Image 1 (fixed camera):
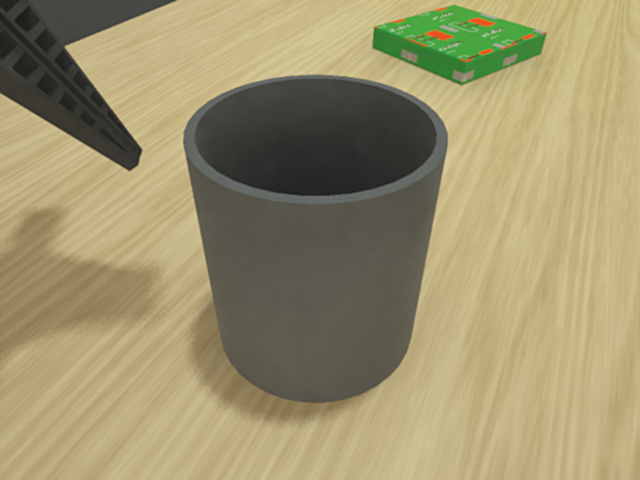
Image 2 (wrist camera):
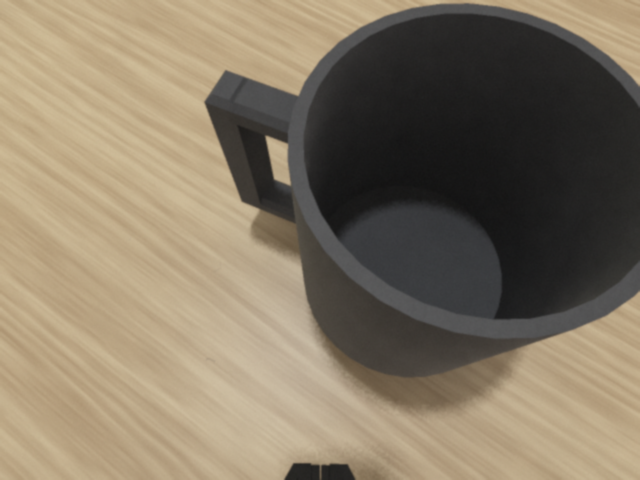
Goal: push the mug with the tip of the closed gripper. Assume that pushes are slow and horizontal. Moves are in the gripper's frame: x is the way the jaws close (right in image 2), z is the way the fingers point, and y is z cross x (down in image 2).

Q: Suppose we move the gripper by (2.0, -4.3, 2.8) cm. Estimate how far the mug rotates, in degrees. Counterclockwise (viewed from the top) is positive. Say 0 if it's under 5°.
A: 0

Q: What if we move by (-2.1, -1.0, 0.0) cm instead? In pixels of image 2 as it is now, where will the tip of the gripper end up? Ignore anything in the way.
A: (225, 429)
